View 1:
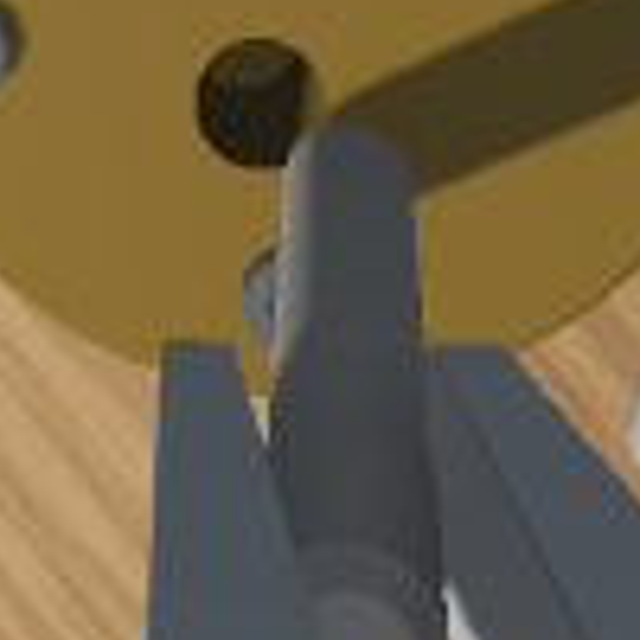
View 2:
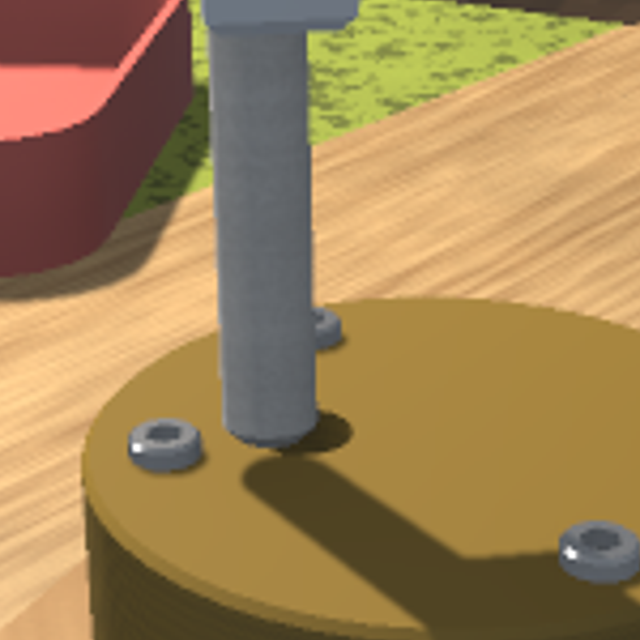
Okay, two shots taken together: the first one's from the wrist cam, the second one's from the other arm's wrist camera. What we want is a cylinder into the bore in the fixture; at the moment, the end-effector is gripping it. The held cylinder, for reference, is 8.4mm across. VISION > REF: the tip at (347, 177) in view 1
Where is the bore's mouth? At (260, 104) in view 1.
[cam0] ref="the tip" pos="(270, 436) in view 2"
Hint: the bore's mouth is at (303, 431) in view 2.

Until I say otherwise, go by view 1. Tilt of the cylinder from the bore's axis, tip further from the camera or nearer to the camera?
Further
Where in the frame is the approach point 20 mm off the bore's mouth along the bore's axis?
(290, 228)
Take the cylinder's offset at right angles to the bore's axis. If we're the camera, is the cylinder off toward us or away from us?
away from us
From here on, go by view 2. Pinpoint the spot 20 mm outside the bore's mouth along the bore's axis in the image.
(301, 230)
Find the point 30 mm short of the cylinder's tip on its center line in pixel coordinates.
(259, 103)
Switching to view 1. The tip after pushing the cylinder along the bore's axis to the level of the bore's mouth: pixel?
(342, 161)
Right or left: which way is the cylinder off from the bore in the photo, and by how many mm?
Right, 4 mm
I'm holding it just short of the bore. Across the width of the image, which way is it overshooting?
To the right.
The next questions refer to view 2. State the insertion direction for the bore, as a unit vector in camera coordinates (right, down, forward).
[0.01, 0.92, 0.40]
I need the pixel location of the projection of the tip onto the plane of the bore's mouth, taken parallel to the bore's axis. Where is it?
(271, 463)
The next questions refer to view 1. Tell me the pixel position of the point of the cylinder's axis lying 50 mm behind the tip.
(351, 622)
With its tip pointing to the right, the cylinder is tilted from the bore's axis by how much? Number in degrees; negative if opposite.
+7
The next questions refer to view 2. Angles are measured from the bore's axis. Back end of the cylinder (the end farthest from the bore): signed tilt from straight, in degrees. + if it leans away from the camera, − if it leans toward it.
7°
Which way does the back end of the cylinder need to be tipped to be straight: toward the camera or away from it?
The back end needs to be tipped toward the camera.
